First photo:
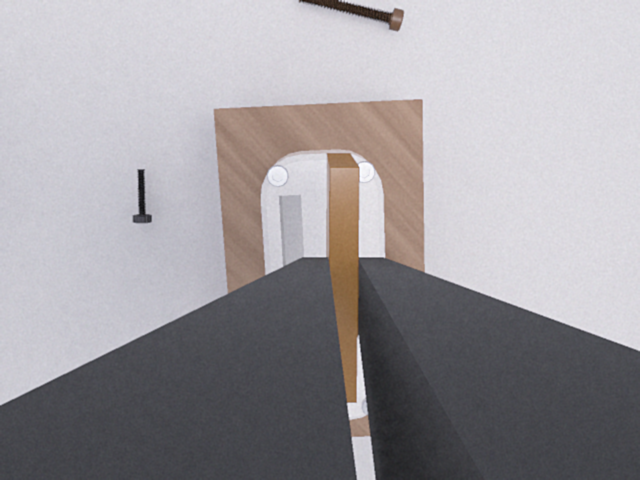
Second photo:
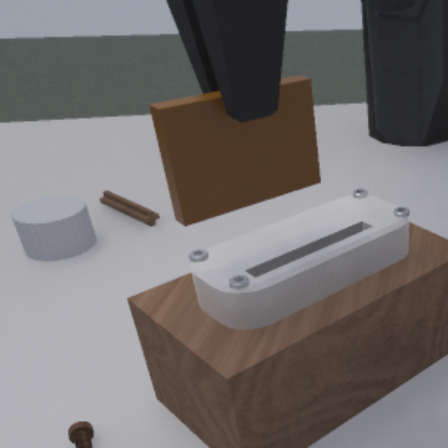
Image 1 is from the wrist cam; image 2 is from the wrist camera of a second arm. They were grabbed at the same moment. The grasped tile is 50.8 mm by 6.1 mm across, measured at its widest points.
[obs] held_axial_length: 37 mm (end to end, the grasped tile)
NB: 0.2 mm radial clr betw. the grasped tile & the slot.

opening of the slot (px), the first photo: (294, 281)
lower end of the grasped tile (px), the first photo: (337, 250)
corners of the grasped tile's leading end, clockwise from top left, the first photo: (326, 152), (350, 152), (348, 341), (325, 341)
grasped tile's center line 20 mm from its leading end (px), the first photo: (340, 269)
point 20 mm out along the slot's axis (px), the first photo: (291, 301)
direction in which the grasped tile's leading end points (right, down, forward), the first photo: [-0.01, -0.21, 0.98]
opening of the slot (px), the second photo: (312, 247)
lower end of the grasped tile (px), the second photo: (253, 200)
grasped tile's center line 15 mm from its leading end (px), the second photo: (246, 158)
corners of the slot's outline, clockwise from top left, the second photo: (244, 270), (362, 221), (373, 226), (255, 277)
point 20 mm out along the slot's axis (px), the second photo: (307, 195)
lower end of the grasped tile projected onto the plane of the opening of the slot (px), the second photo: (260, 247)
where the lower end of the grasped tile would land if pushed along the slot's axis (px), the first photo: (335, 236)
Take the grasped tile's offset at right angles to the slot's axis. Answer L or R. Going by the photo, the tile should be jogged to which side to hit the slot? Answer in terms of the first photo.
L
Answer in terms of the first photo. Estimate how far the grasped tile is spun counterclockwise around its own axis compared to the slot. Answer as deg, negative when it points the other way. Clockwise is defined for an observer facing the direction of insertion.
-3
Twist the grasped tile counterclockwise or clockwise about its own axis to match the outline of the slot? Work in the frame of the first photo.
counterclockwise
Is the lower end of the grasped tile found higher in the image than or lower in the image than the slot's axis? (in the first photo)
higher
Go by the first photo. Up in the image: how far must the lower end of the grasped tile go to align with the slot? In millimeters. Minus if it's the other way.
-13.5
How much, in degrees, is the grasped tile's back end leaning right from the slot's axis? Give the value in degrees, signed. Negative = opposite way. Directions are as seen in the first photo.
0
